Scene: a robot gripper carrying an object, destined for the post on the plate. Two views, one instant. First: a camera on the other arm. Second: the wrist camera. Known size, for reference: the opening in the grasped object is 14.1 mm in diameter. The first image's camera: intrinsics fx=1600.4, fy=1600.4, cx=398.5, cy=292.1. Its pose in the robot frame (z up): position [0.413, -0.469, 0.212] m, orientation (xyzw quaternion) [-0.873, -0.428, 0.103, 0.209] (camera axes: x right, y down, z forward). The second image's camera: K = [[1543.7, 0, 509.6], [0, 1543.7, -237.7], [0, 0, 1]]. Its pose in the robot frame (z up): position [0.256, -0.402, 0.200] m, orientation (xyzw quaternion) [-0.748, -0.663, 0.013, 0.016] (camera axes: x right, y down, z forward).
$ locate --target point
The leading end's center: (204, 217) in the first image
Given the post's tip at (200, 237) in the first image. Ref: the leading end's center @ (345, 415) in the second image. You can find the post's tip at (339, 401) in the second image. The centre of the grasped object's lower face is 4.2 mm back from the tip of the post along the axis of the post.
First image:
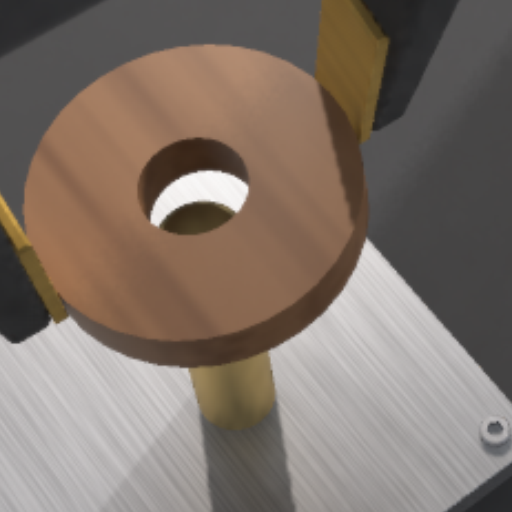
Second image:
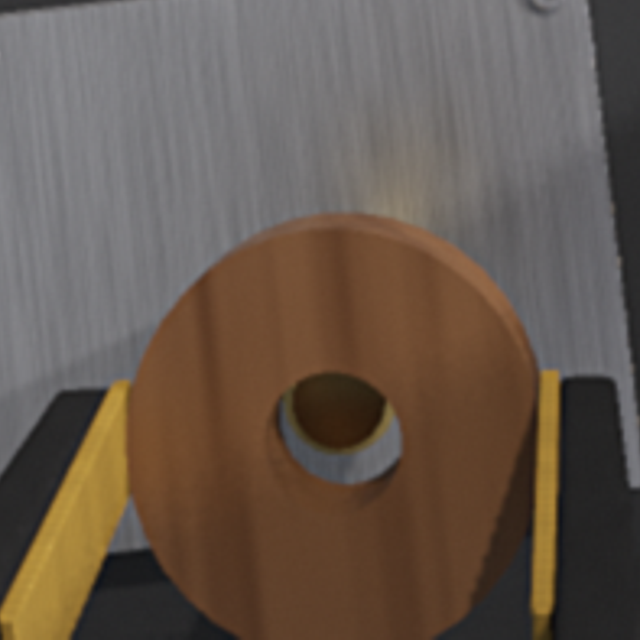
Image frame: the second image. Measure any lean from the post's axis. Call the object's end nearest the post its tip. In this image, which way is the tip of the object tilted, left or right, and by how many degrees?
Right, 4 degrees

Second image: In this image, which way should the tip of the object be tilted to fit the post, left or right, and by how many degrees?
Left, 4 degrees

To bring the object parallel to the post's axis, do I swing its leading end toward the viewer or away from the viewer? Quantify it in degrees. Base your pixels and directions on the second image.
1 degree toward

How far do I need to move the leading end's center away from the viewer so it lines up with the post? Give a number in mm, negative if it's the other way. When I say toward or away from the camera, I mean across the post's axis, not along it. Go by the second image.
0.4
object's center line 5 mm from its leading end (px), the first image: (197, 198)
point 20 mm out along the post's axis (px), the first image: (181, 157)
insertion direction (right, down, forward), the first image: [0.00, 0.45, 0.89]
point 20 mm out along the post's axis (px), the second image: (316, 477)
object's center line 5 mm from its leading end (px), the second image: (337, 432)
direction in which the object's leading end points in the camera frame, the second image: [0.06, 0.07, 1.00]
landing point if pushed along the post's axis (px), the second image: (349, 400)
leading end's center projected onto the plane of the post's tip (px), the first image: (207, 233)

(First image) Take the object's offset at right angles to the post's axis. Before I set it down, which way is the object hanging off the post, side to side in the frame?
Right

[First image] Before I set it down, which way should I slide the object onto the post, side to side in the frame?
Left
